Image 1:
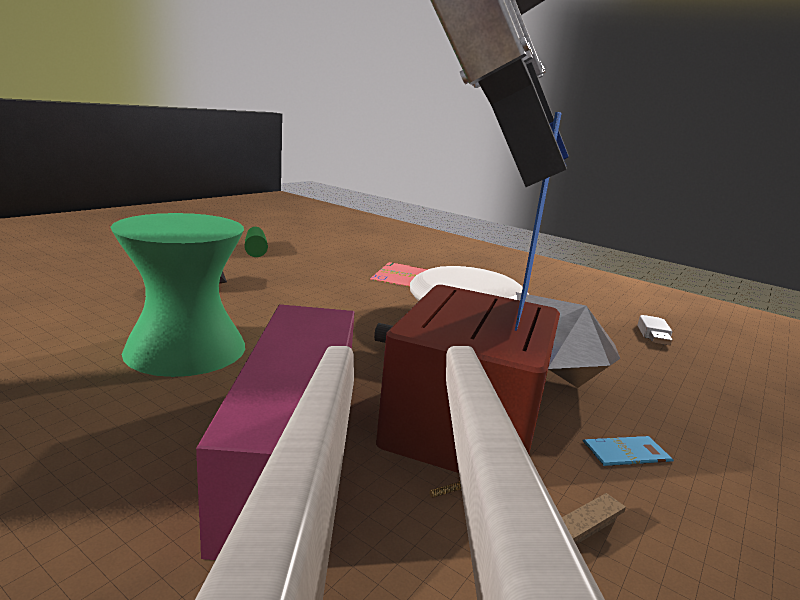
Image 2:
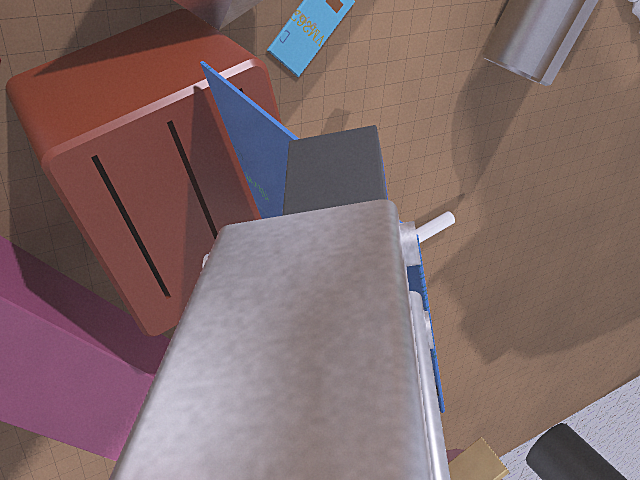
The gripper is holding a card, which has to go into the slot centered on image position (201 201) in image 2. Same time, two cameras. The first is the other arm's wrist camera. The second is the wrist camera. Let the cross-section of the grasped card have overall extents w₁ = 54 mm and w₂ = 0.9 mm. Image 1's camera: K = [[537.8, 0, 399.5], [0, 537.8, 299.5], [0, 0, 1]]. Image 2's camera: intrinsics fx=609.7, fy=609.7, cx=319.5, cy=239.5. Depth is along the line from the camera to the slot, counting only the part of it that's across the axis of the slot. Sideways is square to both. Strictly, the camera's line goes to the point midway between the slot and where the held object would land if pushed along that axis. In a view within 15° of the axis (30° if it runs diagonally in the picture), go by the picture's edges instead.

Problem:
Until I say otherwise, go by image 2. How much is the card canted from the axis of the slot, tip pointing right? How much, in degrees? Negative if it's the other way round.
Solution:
0
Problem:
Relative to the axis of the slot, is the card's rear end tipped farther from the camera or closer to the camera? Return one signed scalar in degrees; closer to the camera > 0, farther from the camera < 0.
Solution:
0
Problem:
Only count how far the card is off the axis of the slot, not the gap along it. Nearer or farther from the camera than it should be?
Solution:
nearer
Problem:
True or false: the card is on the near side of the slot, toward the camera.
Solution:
True
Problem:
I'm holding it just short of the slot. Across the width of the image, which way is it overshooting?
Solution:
To the right.
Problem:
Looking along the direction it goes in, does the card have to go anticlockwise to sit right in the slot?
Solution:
No
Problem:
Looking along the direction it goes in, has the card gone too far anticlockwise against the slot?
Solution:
Yes
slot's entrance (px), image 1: [485, 316]
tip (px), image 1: [521, 309]
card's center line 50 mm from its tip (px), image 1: [542, 201]
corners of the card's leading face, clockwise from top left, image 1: [525, 292], [527, 293], [517, 329], [514, 329]
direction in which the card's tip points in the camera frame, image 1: [-0.10, 0.93, 0.35]
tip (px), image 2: [234, 147]
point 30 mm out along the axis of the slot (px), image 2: [246, 256]
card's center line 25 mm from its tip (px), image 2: [276, 188]
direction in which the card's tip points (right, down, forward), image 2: [-0.52, -0.51, 0.68]
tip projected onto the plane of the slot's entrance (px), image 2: [231, 144]
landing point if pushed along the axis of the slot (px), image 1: [520, 314]
